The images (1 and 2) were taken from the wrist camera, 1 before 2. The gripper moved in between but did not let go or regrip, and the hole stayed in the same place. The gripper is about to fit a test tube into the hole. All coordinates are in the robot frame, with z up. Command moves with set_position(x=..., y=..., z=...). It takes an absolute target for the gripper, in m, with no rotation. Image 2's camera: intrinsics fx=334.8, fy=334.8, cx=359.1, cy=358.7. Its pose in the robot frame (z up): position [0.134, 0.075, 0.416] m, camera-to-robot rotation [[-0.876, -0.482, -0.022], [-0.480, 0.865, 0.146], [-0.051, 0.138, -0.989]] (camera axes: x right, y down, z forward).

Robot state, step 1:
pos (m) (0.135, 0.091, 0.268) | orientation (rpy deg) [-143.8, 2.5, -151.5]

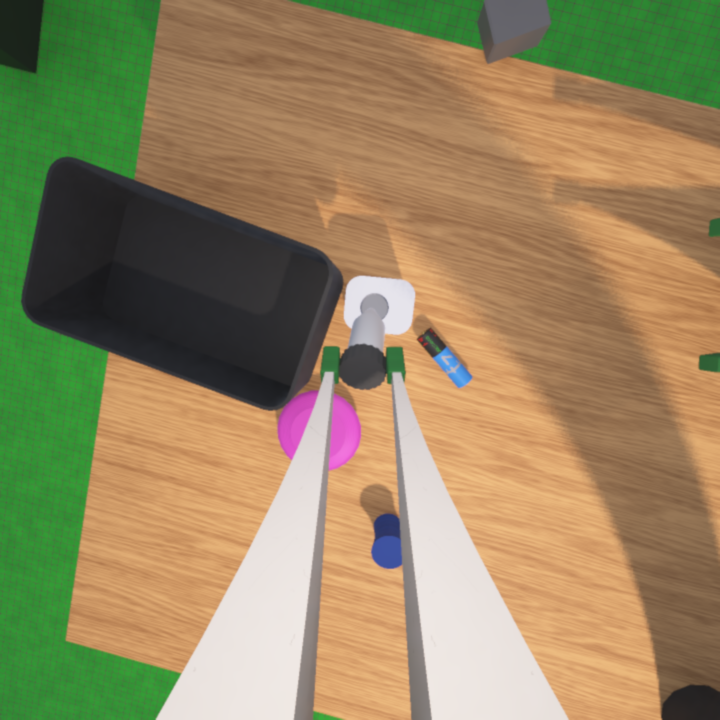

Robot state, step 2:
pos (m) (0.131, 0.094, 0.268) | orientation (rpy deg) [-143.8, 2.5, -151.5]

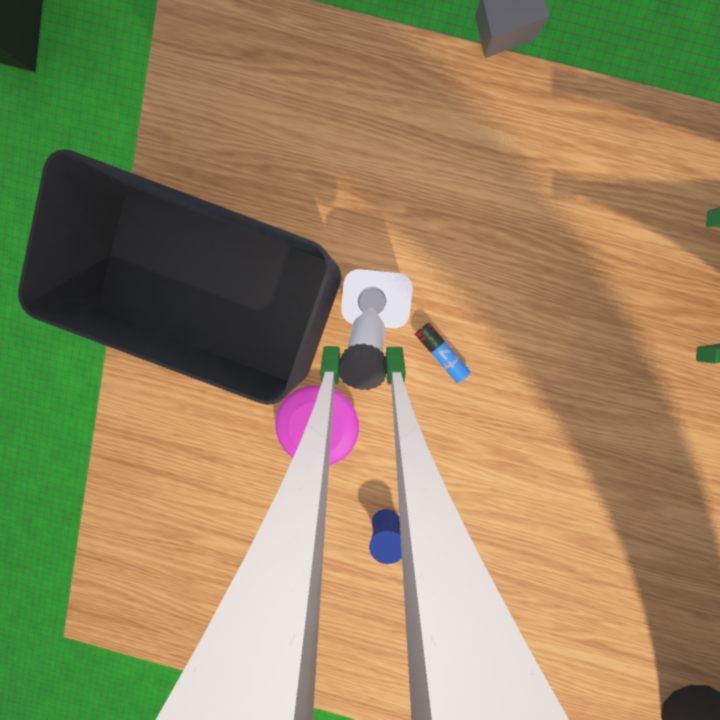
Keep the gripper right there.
set_position(x=0.131, y=0.094, z=0.268)
